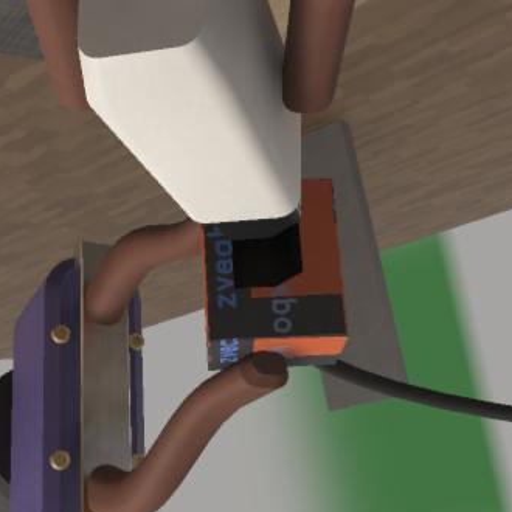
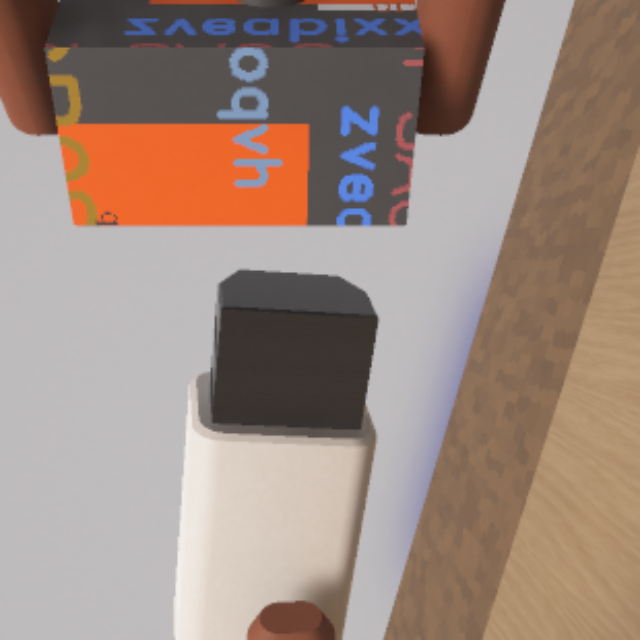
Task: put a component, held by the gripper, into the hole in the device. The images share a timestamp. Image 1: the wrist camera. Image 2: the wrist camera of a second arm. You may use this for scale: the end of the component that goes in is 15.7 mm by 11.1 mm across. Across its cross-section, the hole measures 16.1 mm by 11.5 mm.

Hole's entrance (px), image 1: (266,242)
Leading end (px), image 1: (264,188)
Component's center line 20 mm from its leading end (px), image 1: (230,129)
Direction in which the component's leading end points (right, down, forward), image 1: [0.26, 0.15, 0.95]
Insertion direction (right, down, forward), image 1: [-0.01, 0.28, 0.96]
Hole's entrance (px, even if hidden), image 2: (272,163)
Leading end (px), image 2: (294,290)
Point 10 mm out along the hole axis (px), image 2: (272,253)
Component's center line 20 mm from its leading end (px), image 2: (274,459)
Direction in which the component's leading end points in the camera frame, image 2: [0.10, -0.86, -0.51]
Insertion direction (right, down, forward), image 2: [0.00, -0.69, -0.73]
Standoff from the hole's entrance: 0.0140 m
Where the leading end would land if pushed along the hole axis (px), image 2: (296,168)
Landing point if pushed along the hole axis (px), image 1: (260,230)

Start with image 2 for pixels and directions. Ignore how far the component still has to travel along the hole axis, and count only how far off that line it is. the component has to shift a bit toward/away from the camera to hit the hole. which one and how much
away, 0.8 mm

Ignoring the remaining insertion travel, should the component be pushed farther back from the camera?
Yes.

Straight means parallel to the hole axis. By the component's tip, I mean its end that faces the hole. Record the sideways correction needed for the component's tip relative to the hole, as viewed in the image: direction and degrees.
Left, 6°

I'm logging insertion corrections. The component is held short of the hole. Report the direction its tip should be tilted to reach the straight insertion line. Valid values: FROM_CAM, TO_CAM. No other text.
TO_CAM

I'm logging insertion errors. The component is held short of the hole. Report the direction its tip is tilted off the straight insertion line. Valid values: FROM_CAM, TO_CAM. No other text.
FROM_CAM

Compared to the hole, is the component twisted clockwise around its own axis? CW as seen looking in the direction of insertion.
Yes

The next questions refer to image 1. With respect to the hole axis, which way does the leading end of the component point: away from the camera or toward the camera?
Away

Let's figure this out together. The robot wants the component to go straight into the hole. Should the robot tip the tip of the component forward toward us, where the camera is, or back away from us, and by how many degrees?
Forward toward us, 9 degrees.

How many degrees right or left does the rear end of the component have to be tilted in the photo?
15° right.

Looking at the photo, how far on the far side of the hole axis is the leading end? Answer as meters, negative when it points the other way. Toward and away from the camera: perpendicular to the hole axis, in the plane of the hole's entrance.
0.0021
